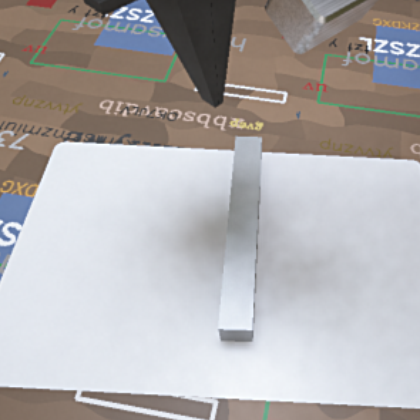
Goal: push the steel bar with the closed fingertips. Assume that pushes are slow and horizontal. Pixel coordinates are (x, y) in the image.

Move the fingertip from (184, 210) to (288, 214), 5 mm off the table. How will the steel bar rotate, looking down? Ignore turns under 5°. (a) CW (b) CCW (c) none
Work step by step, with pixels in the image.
In the image, it goes mostly right.
The center of mass is at (243, 228). Projected to the push's height, it's at (243, 233).
The push's line passes above the center of mass.
Pushing right, above the center of mass, turns it clockwise.
Answer: a
